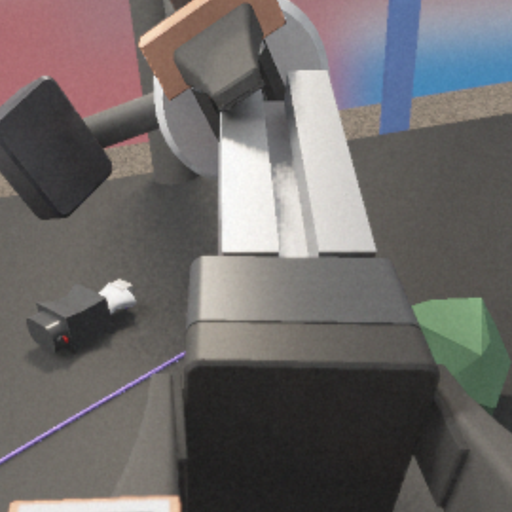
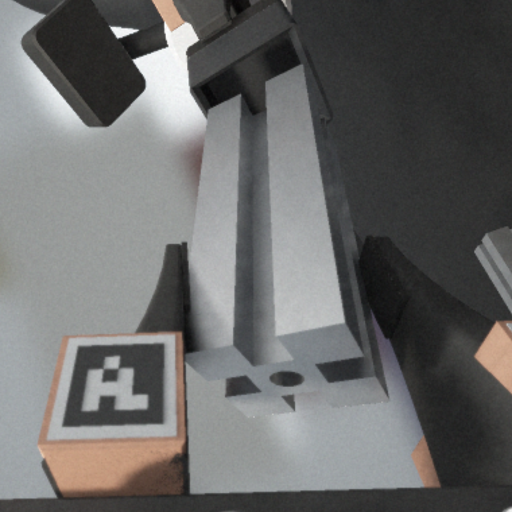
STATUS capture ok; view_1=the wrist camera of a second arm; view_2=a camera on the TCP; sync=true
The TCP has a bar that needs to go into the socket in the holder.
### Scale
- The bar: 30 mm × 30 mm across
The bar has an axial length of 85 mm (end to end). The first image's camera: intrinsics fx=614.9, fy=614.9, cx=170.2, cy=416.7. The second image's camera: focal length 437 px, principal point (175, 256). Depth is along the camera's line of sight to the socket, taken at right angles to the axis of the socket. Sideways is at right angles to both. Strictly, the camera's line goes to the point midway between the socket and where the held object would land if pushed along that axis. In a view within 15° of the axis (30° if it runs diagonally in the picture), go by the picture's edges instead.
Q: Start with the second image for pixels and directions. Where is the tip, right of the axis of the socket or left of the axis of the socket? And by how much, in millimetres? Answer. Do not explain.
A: Right, 0.4 mm
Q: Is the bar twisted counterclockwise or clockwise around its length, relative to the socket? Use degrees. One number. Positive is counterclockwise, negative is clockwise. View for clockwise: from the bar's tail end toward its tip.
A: 0
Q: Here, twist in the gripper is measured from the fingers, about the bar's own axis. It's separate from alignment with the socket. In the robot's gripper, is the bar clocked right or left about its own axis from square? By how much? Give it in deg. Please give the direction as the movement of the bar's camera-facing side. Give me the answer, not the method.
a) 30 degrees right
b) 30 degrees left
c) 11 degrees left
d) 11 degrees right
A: b
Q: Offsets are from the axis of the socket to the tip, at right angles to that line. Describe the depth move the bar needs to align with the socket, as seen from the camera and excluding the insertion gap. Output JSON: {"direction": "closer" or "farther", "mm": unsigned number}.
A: {"direction": "closer", "mm": 2.6}
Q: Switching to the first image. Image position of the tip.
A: (290, 309)
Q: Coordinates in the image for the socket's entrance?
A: (282, 341)
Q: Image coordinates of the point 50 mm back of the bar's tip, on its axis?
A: (275, 185)
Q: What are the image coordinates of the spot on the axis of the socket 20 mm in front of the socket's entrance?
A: (275, 290)
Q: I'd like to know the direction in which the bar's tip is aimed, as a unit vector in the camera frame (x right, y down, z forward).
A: [-0.05, 0.77, -0.63]
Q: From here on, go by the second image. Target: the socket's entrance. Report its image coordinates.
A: (263, 103)
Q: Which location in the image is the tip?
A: (272, 127)
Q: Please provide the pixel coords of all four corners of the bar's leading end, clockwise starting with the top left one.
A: (208, 109), (302, 63), (335, 144), (249, 178)
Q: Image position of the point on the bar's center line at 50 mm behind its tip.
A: (279, 243)
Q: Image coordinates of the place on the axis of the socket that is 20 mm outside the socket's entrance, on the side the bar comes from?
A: (273, 134)
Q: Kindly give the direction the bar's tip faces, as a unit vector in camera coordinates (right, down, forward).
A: [0.11, -0.75, 0.65]
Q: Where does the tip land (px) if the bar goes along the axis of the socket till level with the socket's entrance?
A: (266, 109)
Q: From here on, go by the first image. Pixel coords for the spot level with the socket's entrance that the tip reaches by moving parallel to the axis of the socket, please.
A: (295, 342)
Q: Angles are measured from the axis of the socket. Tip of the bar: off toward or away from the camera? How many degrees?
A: Away, 8°
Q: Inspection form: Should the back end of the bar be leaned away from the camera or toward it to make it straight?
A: The back end should be leaned 8° away from the camera.
